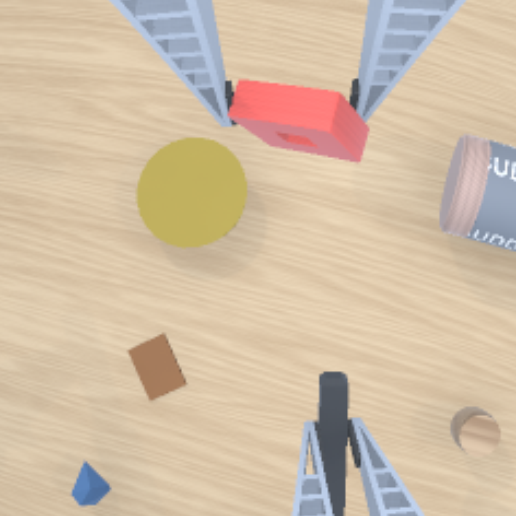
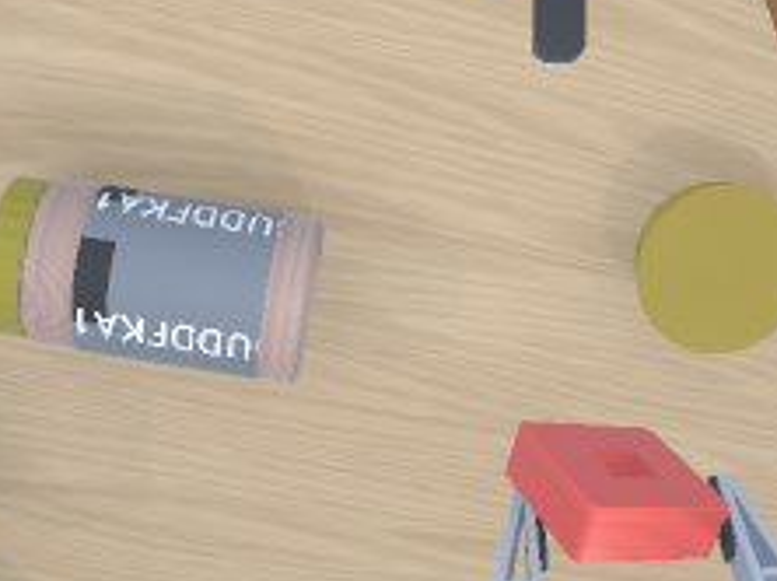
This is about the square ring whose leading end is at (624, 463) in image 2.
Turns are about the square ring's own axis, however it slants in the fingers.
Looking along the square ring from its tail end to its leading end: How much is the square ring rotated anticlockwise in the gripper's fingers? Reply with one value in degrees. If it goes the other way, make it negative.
-22
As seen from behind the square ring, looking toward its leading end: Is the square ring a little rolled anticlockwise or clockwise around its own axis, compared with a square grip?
clockwise
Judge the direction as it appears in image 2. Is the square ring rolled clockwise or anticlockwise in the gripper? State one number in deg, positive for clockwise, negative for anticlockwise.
-22
